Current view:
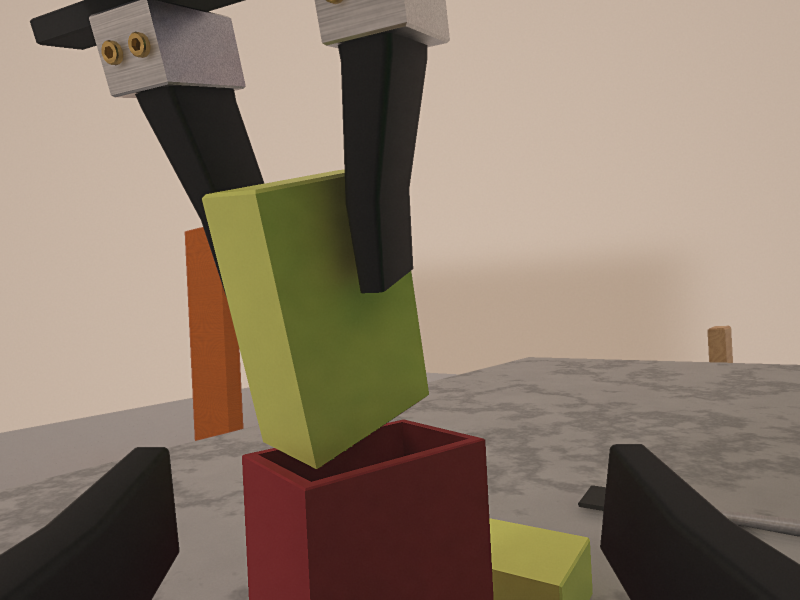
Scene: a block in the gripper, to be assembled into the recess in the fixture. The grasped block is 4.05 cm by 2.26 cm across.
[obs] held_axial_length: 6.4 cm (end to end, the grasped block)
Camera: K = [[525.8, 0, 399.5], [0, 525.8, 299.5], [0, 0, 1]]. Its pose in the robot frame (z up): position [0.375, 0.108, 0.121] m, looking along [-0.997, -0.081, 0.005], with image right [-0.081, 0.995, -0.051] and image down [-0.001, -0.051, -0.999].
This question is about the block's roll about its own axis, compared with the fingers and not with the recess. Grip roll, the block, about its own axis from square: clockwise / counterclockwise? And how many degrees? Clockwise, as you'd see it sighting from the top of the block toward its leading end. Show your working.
Across its leading end, its midline runs from [291, 455] to [398, 389]
Square in the fingers, that would run from [313, 461] to [378, 386]
So it's rolled about 22° clockwise
Answer: Clockwise, 22°
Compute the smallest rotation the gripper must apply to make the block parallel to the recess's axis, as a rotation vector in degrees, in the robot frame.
[-4, -17, 0]
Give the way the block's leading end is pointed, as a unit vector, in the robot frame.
[-0.29, 0.07, -0.95]
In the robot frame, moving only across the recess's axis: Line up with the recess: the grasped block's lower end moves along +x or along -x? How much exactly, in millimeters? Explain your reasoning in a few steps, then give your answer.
Move right ≈ 3.7 mm, along [-0.17, 0.98, 0.00]
Move farther from the camera ≈ -1.0 mm, along [-0.98, -0.17, 0.00]
x: 3.7 × -0.17 + -1.0 × -0.98 = 0.4 mm
Answer: +x, 0.4 mm
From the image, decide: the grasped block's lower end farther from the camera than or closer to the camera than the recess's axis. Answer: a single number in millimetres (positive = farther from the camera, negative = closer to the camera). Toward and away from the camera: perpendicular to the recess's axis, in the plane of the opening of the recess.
1.0
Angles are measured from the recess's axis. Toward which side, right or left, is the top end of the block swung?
left
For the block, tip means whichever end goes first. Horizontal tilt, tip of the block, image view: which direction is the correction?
Left
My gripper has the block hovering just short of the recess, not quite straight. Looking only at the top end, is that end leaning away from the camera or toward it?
Toward the camera.
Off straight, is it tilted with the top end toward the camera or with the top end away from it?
Top toward
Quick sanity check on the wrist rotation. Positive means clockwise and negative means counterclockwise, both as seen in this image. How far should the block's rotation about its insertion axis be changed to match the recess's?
8°
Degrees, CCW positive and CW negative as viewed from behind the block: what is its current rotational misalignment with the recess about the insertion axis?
8°
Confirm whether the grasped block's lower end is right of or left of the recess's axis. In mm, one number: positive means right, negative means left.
-3.7
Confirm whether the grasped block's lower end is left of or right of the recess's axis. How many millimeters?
Left, 3.7 mm
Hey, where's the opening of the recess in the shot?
[365, 446]
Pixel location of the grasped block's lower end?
[350, 419]
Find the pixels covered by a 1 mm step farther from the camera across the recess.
1.0
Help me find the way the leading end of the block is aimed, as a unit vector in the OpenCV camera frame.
[0.15, 0.95, 0.28]
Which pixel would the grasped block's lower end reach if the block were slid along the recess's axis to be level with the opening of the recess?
[351, 446]
